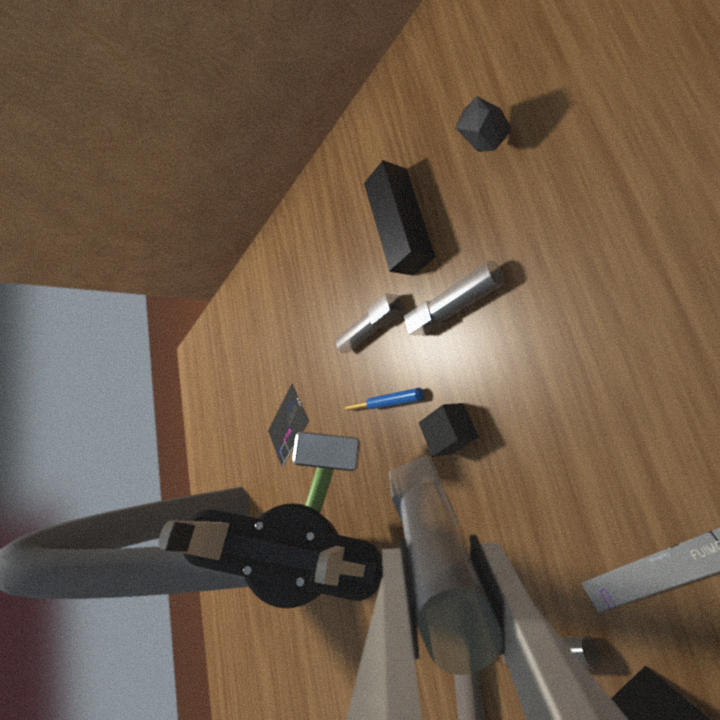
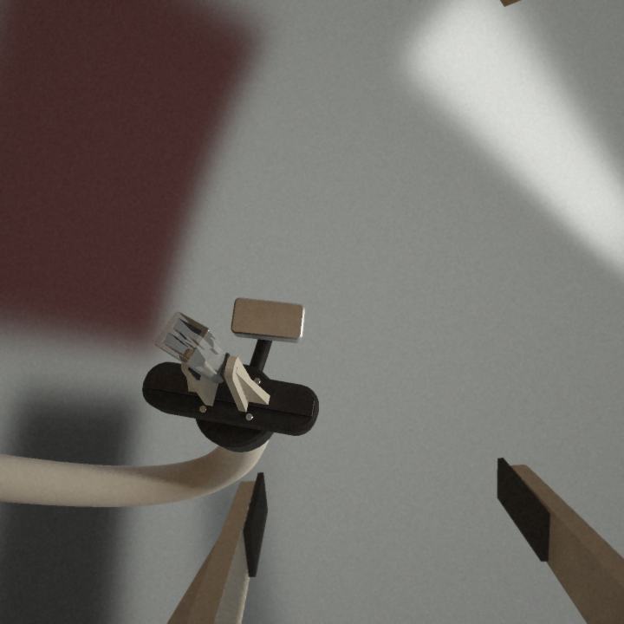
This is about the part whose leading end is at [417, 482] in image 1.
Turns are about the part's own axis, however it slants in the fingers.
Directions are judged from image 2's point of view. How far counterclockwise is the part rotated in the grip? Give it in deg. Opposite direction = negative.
-19
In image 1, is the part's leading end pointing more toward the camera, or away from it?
Away
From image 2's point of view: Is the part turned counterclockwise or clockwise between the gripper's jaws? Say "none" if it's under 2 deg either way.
Clockwise
